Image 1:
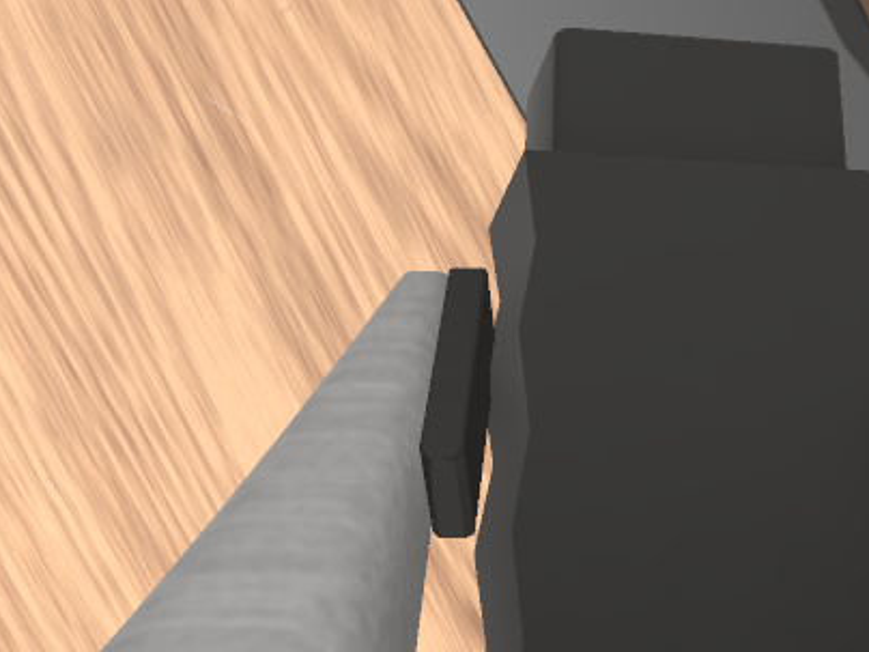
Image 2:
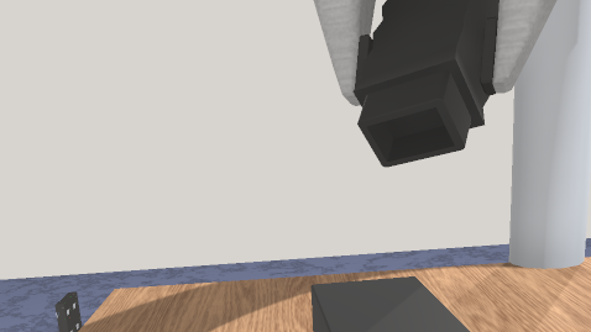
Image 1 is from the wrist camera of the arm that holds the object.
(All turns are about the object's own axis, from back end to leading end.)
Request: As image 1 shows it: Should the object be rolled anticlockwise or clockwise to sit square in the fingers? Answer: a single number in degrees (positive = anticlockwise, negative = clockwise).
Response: 13.7

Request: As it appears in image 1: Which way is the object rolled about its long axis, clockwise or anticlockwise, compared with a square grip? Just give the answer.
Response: Clockwise

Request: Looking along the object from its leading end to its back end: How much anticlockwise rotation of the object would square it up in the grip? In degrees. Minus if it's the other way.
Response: -13.7

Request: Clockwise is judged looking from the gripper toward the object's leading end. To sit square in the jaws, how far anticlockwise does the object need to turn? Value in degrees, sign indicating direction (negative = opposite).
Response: 13.7
